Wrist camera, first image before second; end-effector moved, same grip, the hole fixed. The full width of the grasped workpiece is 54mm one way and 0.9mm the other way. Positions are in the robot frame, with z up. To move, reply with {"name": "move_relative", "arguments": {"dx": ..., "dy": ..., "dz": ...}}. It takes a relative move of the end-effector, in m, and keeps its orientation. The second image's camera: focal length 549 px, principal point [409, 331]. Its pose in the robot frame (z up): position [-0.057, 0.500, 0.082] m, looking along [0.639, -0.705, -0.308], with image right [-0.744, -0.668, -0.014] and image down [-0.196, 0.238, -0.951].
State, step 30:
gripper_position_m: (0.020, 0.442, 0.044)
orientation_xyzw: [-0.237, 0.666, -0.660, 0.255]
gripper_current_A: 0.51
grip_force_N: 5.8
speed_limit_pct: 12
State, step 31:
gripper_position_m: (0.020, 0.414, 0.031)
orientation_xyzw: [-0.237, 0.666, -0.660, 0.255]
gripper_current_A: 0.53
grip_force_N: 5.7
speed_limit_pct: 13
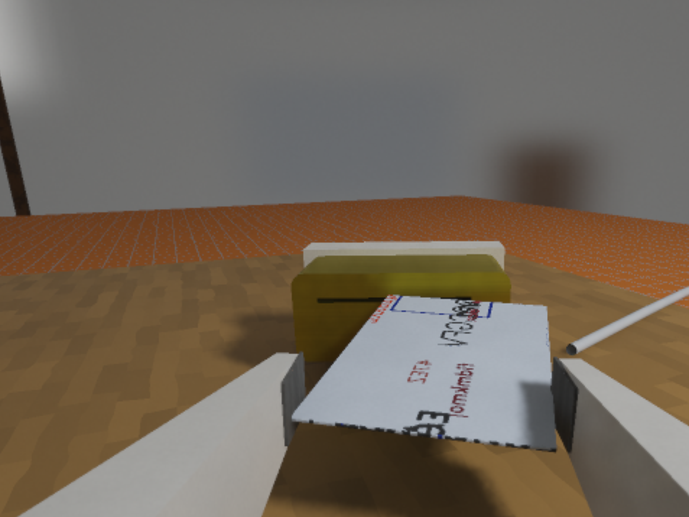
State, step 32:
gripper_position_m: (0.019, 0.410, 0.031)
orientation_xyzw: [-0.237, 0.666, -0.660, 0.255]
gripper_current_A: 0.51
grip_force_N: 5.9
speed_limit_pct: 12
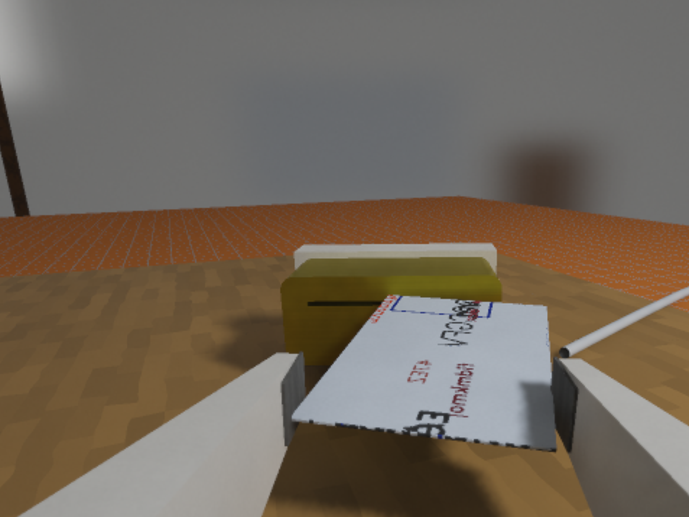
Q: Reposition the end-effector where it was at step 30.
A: {"name": "move_relative", "arguments": {"dx": 0.001, "dy": 0.032, "dz": 0.013}}
